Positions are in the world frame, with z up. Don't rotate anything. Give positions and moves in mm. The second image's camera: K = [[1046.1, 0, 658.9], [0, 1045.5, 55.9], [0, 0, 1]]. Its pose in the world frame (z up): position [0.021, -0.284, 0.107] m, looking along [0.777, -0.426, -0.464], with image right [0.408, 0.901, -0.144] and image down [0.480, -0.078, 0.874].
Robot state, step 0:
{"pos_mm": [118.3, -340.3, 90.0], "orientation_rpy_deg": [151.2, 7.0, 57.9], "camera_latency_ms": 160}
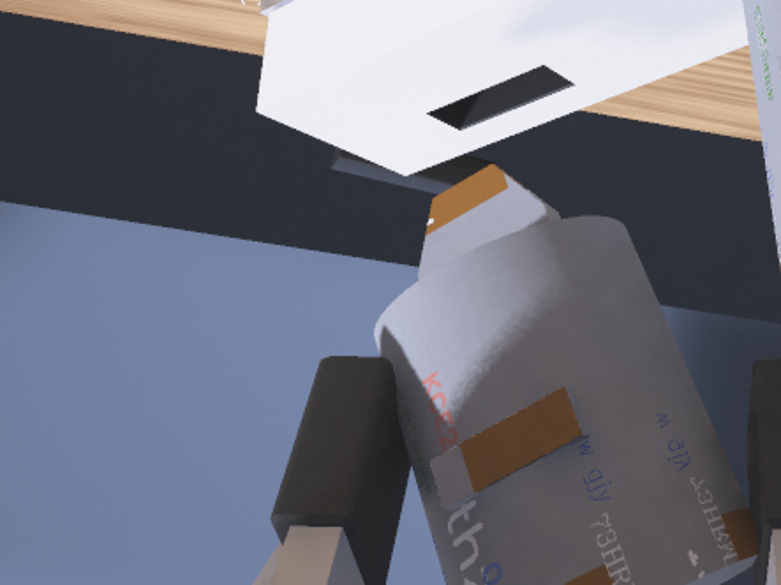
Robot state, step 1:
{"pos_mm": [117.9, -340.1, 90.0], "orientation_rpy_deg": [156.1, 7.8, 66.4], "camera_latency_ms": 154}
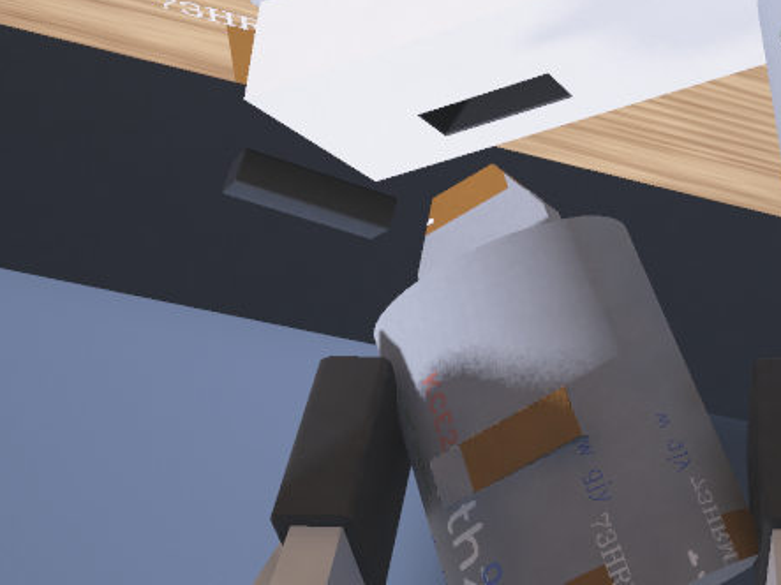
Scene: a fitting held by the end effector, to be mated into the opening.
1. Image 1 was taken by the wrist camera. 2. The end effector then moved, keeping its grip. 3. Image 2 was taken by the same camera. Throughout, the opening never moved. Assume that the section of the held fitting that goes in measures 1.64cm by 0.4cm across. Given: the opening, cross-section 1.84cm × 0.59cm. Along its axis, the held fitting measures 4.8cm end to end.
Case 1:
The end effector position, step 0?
[118.3, -340.3, 90.0]
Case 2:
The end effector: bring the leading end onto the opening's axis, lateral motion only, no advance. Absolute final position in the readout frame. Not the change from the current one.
[123.6, -340.0, 90.0]
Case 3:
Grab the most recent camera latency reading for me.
154 ms
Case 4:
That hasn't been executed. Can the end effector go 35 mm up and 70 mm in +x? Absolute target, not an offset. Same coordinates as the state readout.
[187.9, -340.1, 125.0]
